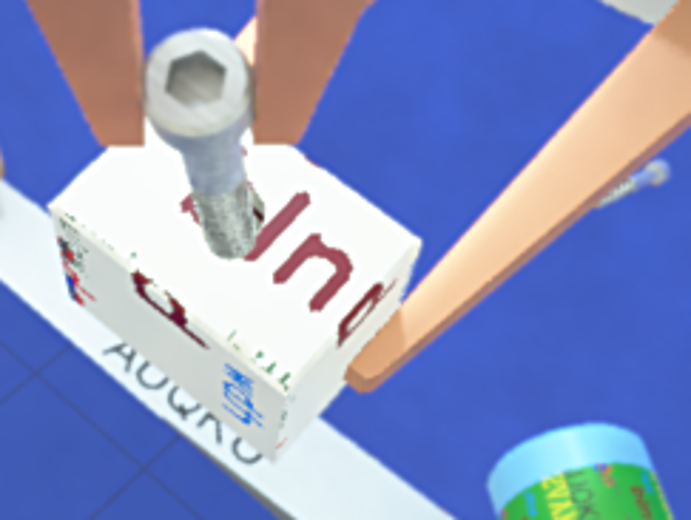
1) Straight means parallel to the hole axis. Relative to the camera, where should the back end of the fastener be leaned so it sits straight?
Away from the camera

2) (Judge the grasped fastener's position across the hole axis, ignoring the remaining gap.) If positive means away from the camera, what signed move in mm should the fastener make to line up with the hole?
+9 mm

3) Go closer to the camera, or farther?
Farther.

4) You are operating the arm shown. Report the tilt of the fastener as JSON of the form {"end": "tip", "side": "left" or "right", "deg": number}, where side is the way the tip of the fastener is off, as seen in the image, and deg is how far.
{"end": "tip", "side": "right", "deg": 4}

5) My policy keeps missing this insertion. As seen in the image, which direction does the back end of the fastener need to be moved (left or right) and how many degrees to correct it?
Right, 4 degrees

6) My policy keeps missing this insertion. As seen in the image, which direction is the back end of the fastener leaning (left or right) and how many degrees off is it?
Left, 4 degrees
